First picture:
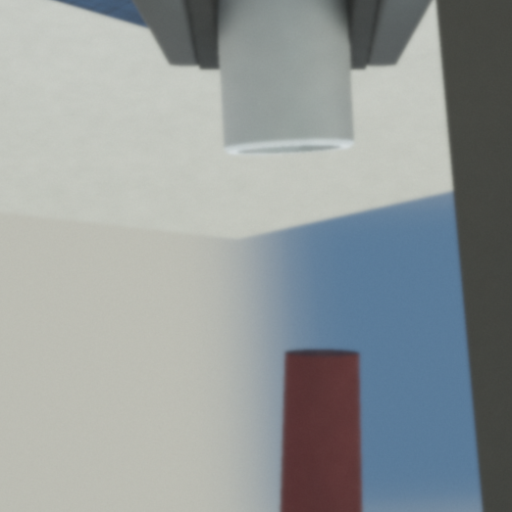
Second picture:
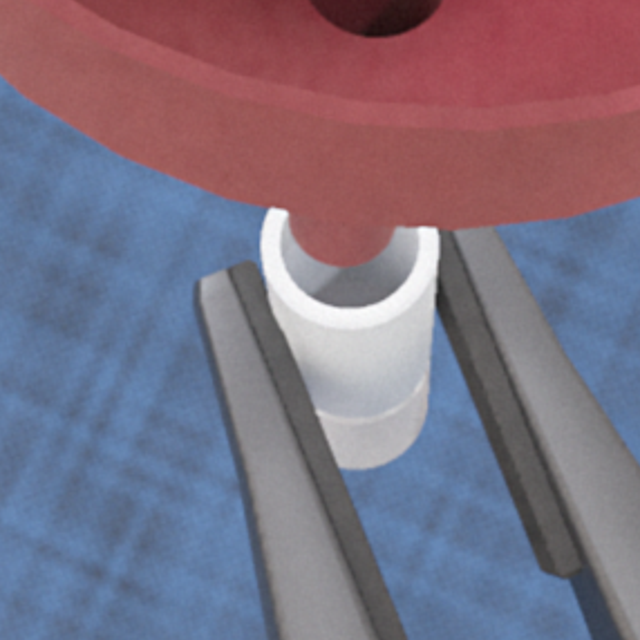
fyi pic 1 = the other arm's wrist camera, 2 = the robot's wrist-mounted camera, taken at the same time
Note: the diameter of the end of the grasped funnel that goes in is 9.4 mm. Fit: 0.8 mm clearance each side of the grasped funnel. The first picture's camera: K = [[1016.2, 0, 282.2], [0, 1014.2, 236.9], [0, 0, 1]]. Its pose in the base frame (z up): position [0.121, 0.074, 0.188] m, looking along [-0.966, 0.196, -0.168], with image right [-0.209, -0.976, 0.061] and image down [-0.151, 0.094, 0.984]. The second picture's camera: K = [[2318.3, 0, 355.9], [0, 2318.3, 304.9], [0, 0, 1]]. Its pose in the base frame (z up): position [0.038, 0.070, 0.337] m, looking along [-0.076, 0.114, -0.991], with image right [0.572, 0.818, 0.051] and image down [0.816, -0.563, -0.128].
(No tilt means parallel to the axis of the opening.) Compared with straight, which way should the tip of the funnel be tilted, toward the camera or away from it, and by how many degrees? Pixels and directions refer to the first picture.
Toward the camera, 1.6°
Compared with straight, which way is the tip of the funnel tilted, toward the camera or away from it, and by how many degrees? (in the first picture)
Away from the camera, 1.6°
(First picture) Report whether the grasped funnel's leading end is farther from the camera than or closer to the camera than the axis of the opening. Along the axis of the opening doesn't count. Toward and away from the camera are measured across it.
closer
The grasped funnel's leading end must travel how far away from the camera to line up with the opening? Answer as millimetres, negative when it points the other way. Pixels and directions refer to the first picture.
5
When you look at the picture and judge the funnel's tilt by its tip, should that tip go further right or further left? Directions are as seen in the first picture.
The tip should go further left.
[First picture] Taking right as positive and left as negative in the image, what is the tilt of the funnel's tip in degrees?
3.2°
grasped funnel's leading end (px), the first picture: x=322, y=352
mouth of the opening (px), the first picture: x=289, y=149
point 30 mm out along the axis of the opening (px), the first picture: x=303, y=436
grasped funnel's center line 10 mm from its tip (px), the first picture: x=321, y=452
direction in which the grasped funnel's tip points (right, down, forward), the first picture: [0.01, -1.00, 0.01]
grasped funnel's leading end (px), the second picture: x=342, y=214
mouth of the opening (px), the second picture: x=349, y=242
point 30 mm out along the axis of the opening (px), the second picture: x=342, y=92
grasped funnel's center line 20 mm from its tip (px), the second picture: x=357, y=103
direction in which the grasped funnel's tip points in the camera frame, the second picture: [-0.05, 0.30, 0.95]
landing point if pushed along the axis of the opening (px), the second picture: x=347, y=305
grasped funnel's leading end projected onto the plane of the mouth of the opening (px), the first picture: x=311, y=145
